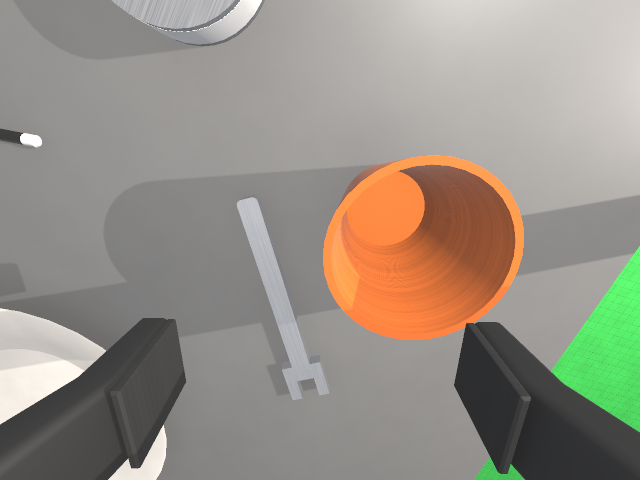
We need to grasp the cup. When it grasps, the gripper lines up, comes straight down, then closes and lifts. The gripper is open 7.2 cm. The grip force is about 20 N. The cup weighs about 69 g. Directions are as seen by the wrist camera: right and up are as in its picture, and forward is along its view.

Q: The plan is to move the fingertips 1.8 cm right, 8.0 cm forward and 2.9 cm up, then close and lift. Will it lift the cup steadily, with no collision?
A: Yes

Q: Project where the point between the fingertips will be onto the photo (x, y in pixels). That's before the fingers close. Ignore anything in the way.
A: (355, 240)
